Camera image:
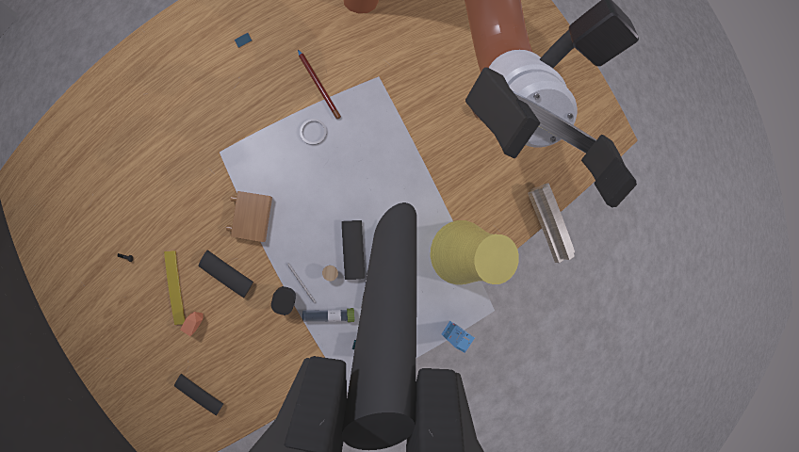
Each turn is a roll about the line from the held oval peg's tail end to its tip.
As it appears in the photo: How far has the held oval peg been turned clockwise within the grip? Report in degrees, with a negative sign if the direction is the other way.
+17

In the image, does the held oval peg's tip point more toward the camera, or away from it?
away

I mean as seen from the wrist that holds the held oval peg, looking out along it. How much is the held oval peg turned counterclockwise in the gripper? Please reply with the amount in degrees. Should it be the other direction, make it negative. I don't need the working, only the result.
-17

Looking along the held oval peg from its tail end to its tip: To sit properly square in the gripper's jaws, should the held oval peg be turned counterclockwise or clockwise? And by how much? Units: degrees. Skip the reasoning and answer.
counterclockwise, 17°

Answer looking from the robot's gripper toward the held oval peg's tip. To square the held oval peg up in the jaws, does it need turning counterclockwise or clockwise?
counterclockwise
